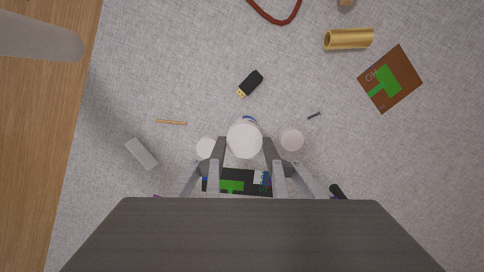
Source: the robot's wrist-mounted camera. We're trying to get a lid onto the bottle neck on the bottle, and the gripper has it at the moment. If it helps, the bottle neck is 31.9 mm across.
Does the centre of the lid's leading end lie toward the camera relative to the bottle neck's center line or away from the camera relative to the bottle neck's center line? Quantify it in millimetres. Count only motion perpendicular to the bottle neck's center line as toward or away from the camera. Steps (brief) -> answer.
Leading end at (244,136), bottle neck at (248,146)
Gap along the axis ≈ 6.0 mm
Pushed straight on, it lands at (243,135)
Its miss has a component of 11.9 px toward the camera
Scale that way ≈ 0.84 px/mm
Offset = 11.9 / 0.84 = 14.2 mm
=> toward, 14.2 mm
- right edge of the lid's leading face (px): (260,134)
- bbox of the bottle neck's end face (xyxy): [235, 133, 261, 159]
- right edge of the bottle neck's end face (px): (261,145)
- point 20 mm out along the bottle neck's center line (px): (249,152)
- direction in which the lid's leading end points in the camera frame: [-0.01, -0.27, 0.96]
